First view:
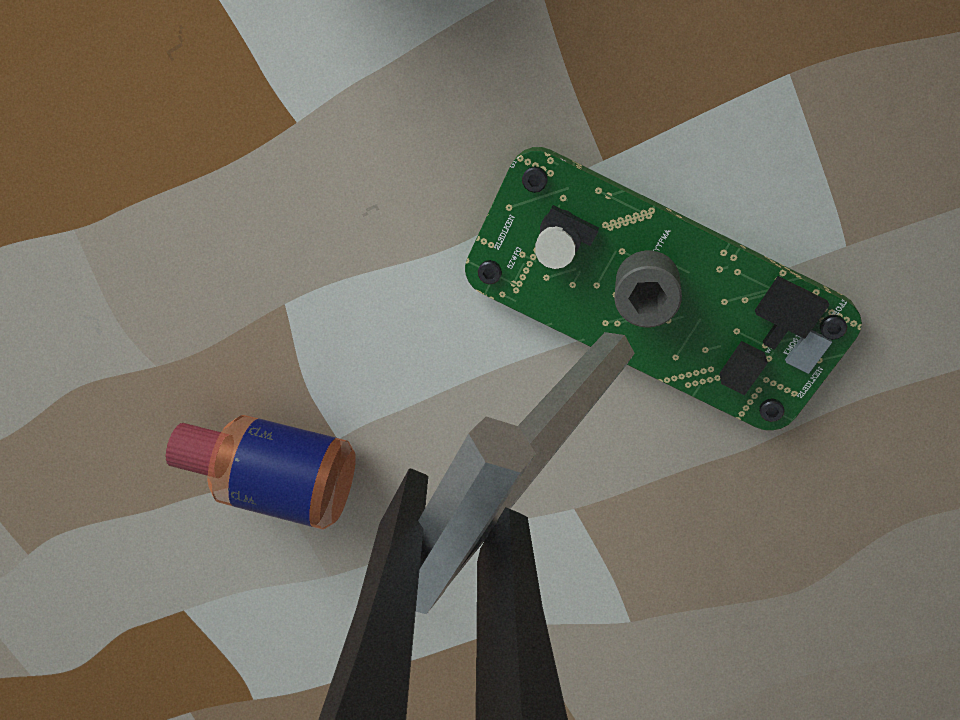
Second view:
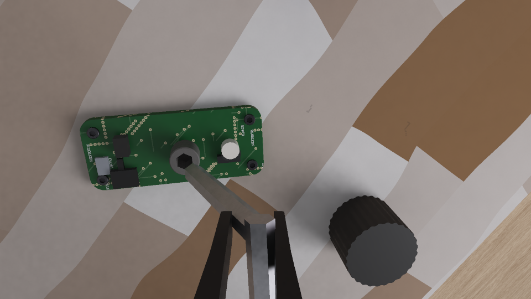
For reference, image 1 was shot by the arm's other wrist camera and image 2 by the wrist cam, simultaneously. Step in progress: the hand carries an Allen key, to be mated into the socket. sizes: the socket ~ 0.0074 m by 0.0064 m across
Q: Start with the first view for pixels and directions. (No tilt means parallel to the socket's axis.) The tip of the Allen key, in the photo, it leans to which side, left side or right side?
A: right
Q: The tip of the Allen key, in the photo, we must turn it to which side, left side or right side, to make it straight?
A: left
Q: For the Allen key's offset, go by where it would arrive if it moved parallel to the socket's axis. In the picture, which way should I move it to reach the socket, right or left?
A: right
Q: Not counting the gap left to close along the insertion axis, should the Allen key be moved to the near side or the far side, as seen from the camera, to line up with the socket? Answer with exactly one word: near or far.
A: near
